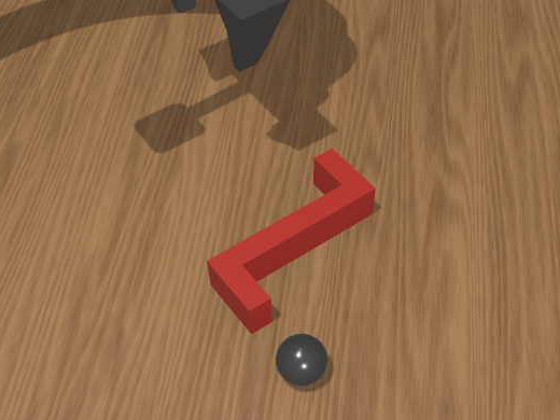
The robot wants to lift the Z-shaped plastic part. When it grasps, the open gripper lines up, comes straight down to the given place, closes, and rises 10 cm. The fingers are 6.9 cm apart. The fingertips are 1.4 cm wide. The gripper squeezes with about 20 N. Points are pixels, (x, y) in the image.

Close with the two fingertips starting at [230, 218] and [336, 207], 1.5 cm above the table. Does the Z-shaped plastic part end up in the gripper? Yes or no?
No
